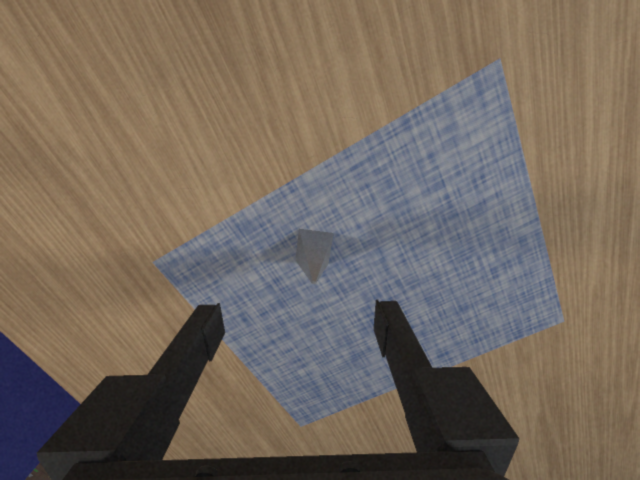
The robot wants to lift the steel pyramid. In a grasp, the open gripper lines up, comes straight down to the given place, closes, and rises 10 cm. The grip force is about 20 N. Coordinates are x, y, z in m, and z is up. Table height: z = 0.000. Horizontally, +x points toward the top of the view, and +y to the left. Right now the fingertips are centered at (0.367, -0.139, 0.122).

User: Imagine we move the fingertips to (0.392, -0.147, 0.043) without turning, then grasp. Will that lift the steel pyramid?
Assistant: No.

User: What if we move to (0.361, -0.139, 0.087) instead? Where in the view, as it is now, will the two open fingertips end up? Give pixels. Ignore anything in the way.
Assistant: (241, 291) and (362, 289)

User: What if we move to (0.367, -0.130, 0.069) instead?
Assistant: (235, 271) and (346, 269)

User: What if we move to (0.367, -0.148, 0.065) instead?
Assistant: (260, 268) and (368, 266)

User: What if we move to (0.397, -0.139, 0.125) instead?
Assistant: (212, 270) and (380, 267)

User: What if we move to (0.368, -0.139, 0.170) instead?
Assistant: (176, 403) and (404, 397)

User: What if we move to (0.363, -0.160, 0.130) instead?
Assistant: (259, 334) and (416, 330)

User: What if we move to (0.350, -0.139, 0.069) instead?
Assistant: (250, 291) and (357, 289)

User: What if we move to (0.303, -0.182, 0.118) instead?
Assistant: (305, 393) and (430, 390)
